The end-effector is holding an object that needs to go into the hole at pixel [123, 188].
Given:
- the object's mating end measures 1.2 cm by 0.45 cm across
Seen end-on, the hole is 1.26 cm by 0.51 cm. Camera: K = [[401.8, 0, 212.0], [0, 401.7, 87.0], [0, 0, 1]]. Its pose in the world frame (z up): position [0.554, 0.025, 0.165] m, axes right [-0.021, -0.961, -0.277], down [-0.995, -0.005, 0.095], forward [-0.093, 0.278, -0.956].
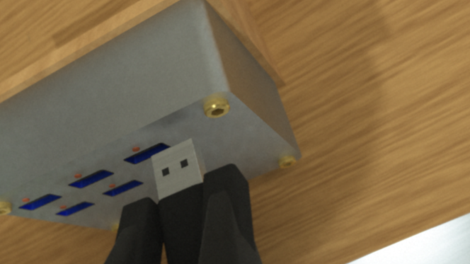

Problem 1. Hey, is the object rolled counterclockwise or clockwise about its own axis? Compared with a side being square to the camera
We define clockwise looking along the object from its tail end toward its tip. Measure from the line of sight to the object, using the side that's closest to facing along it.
counterclockwise
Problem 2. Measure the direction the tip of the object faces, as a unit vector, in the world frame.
[0.76, 0.39, -0.52]
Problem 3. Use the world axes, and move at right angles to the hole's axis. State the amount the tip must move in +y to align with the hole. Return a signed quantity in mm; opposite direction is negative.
25
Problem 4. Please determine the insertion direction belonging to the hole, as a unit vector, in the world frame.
[0.78, 0.36, -0.52]
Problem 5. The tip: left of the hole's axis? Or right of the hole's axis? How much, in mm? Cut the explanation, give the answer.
right, 16 mm
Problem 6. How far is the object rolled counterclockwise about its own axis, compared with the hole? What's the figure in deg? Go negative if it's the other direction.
-2
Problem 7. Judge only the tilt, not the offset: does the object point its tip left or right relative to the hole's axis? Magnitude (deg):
left, 1 deg
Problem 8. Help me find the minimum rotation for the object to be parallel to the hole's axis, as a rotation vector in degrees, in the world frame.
[-1, 0, -1]
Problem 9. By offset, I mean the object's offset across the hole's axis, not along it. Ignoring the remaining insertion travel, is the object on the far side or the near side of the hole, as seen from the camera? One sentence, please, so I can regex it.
It is on the near side.
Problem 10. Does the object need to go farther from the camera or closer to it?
Farther from the camera, by 35 mm.
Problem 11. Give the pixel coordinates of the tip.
[174, 149]
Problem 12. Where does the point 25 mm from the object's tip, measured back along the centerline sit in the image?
[197, 250]
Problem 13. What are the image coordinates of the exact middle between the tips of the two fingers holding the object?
[184, 195]
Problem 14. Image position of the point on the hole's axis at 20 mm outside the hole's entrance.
[130, 252]
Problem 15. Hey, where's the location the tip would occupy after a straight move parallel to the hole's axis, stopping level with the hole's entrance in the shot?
[171, 130]
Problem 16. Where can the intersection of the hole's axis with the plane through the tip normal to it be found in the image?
[124, 204]
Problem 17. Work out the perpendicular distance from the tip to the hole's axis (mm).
39 mm
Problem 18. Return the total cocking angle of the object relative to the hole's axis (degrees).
2 deg
